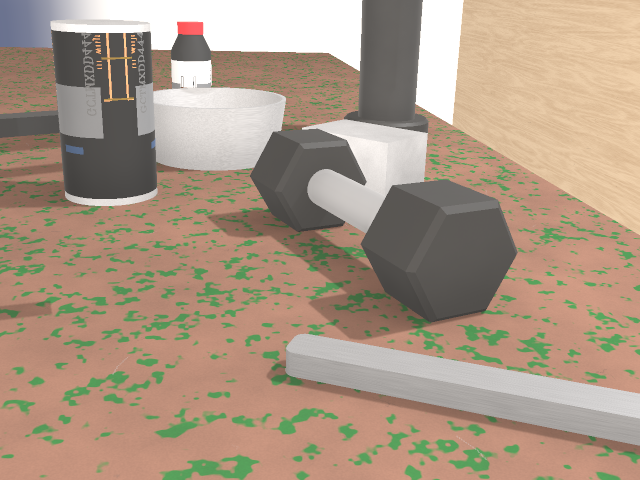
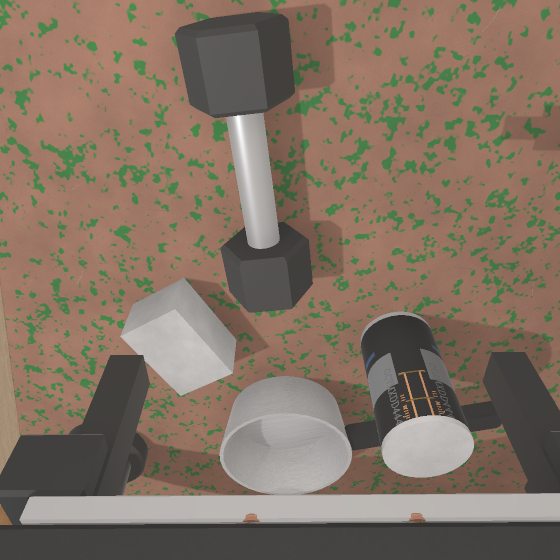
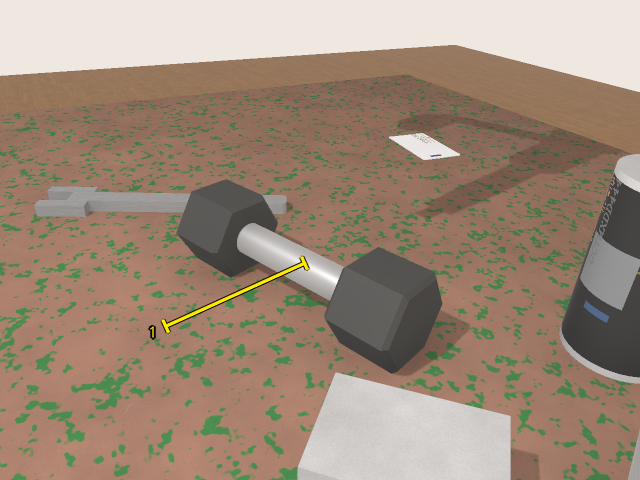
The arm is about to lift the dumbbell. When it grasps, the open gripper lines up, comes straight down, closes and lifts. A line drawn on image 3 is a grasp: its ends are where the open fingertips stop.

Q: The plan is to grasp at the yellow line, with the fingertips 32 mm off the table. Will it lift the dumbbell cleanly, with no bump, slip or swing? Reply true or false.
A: false
